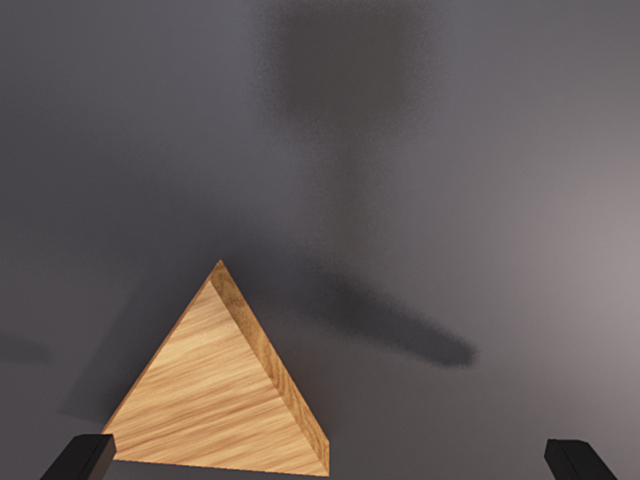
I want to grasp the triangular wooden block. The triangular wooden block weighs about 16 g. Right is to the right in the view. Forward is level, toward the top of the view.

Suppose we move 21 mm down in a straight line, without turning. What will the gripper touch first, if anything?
The triangular wooden block
